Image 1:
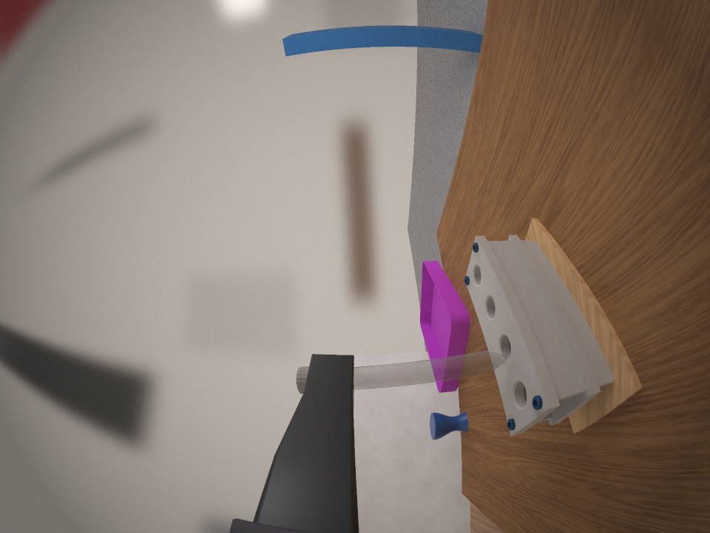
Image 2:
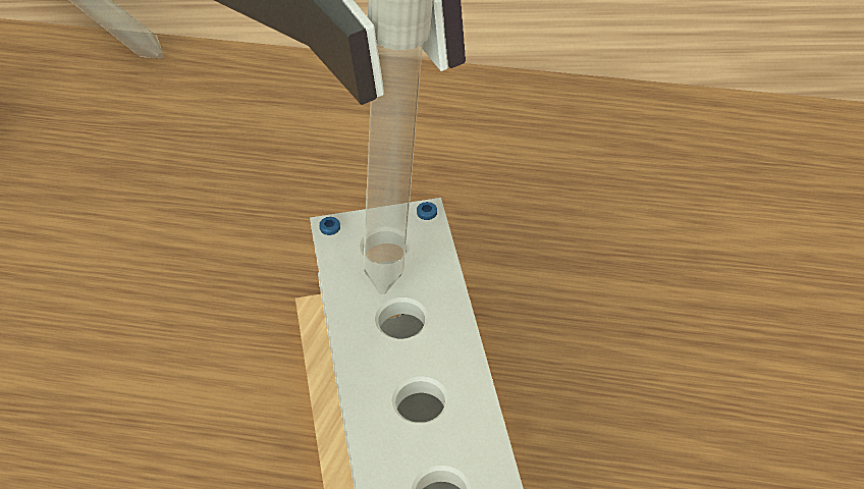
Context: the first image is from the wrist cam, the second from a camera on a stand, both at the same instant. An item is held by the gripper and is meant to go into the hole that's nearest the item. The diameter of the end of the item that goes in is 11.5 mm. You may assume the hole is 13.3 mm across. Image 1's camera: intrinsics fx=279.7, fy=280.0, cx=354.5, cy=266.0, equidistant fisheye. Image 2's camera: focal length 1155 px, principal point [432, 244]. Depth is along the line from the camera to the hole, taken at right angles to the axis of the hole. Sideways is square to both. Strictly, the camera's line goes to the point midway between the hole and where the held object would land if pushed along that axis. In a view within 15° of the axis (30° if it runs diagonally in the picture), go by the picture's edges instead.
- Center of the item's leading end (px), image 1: [506, 358]
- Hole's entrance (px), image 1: [504, 347]
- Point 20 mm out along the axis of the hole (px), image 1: [470, 352]
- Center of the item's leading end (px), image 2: [382, 290]
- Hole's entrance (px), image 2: [401, 318]
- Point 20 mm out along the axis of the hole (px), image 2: [398, 272]
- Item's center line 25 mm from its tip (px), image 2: [386, 230]
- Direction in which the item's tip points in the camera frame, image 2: [-0.07, 0.68, 0.73]
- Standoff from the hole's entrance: 3 mm
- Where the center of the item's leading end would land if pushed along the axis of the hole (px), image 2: [382, 297]
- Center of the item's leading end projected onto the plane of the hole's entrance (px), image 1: [511, 357]

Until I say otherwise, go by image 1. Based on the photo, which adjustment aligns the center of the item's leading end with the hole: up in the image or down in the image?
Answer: Up

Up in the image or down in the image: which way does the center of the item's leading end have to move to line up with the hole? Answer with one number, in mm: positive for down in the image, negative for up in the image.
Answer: -6

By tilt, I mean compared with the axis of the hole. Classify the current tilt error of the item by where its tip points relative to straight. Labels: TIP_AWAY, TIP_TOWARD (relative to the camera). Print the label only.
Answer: TIP_TOWARD

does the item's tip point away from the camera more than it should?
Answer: no

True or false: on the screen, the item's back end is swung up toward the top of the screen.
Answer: False

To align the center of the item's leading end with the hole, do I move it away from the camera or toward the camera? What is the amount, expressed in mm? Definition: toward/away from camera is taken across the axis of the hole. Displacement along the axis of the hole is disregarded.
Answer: 8 mm away

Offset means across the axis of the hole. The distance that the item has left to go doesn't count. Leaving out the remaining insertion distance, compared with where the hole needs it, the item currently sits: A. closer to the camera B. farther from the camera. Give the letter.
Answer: A
